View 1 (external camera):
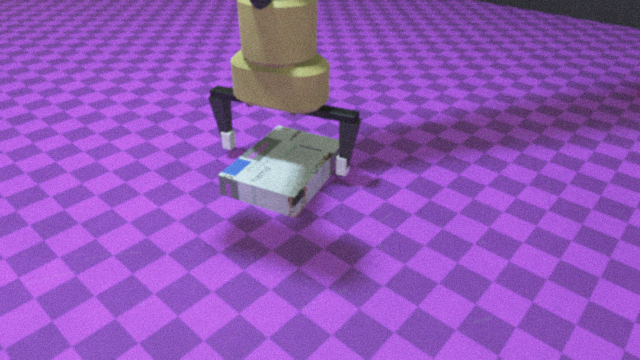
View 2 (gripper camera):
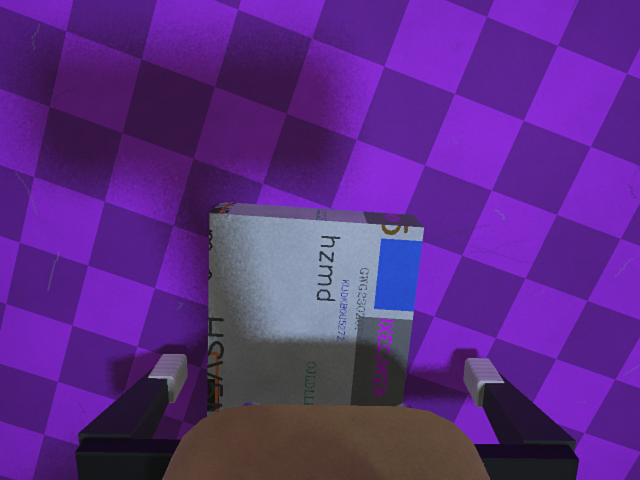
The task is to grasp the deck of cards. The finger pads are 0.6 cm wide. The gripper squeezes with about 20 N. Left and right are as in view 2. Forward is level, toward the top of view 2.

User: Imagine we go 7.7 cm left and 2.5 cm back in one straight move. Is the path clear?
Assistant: No.
